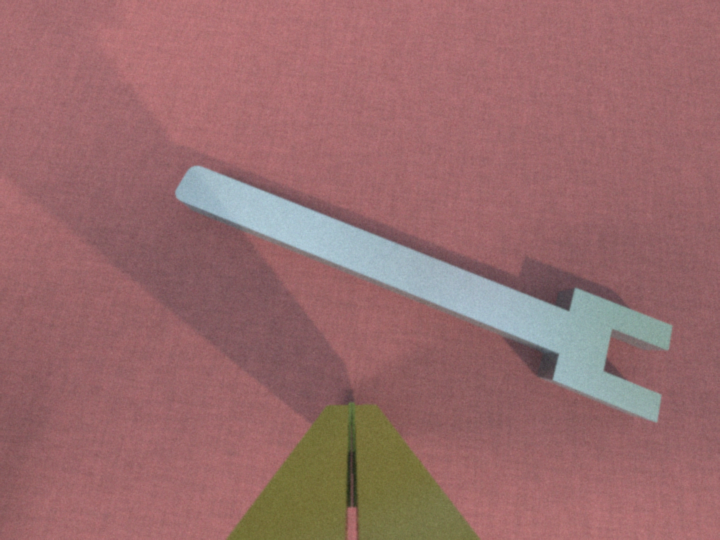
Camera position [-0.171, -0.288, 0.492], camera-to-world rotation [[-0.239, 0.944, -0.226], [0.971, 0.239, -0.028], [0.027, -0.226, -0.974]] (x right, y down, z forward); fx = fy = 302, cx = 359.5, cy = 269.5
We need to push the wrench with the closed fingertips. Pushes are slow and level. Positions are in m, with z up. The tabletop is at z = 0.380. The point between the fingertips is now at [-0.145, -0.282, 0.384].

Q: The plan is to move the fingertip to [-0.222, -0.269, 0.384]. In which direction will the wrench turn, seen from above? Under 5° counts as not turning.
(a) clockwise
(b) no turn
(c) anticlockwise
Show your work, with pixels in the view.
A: The push goes from [351, 424] to [434, 220].
In the view, it goes mostly up.
The center of mass is at [430, 282].
The push's line passes left of the center of mass.
Pushing up, left of the center of mass, turns it clockwise.
Answer: a
